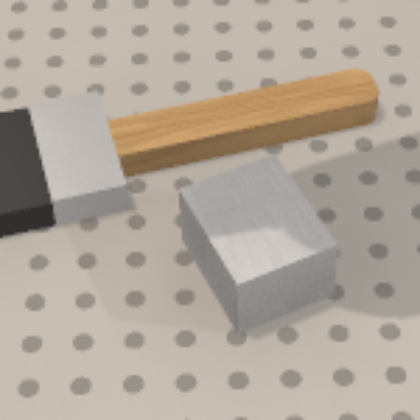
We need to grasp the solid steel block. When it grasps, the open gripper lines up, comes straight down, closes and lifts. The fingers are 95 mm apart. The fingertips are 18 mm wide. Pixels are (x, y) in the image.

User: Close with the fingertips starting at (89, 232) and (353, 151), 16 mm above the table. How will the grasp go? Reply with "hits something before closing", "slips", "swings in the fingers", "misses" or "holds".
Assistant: holds
